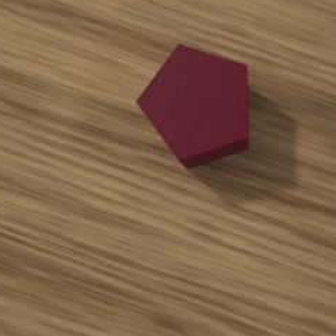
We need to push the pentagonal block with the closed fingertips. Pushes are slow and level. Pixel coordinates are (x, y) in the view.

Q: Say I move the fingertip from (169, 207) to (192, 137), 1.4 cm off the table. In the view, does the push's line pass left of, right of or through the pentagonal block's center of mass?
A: Through it

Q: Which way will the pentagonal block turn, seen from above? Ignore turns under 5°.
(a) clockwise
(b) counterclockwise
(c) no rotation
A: c
